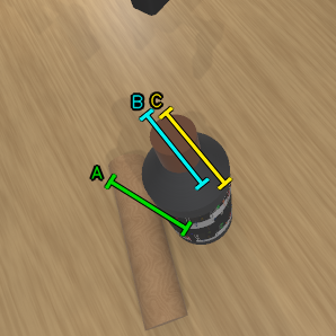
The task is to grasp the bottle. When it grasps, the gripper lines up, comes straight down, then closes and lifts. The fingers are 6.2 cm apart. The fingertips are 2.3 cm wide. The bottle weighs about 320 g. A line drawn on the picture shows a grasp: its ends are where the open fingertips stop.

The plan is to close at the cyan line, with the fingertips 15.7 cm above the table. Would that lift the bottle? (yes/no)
yes
